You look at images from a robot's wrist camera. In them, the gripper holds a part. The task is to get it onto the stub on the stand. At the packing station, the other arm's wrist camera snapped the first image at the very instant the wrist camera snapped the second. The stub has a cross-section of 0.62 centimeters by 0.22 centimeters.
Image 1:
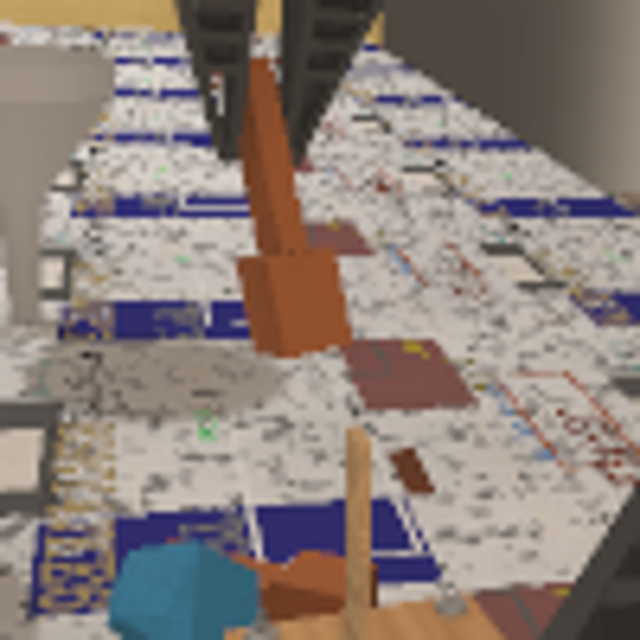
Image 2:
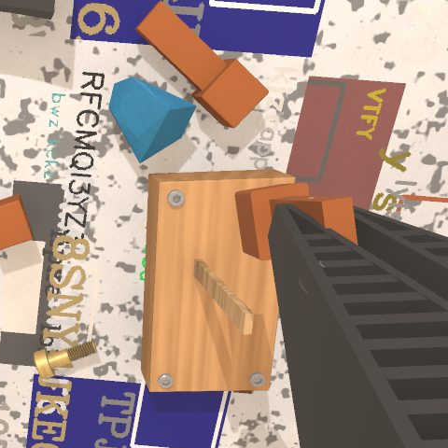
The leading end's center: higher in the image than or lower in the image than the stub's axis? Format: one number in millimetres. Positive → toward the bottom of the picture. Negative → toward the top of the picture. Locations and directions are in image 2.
-30.5
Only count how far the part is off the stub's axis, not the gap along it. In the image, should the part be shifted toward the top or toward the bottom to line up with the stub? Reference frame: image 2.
Toward the bottom
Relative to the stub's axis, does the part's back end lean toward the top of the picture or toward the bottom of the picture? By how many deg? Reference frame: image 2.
12 degrees up
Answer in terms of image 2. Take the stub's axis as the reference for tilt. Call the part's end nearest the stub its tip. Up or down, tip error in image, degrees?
Down 12°
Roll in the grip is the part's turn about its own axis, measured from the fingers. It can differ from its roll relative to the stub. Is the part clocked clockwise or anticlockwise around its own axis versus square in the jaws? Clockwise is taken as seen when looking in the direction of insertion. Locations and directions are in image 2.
anticlockwise
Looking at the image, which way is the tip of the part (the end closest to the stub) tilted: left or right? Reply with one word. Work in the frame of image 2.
right
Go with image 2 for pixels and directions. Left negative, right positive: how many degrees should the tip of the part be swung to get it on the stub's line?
-9°
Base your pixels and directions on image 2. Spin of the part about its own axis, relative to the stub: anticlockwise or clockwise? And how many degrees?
9 degrees anticlockwise
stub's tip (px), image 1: (358, 434)
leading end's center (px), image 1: (303, 349)
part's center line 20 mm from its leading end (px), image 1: (278, 228)
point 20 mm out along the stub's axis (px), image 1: (360, 303)
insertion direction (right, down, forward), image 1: [-0.08, 0.94, 0.32]
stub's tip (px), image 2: (248, 324)
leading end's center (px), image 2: (263, 219)
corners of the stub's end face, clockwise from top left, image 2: (245, 313), (253, 313), (251, 334), (243, 334)
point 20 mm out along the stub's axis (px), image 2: (281, 360)
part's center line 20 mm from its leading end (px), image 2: (289, 223)
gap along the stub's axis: 3.5 mm
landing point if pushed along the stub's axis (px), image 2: (257, 215)
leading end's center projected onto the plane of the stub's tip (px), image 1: (303, 369)
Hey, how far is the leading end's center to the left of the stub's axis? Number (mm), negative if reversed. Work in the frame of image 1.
8.4
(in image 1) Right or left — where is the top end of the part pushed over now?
It is pushed over to the left.
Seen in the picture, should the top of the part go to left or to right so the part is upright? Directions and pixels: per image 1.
right
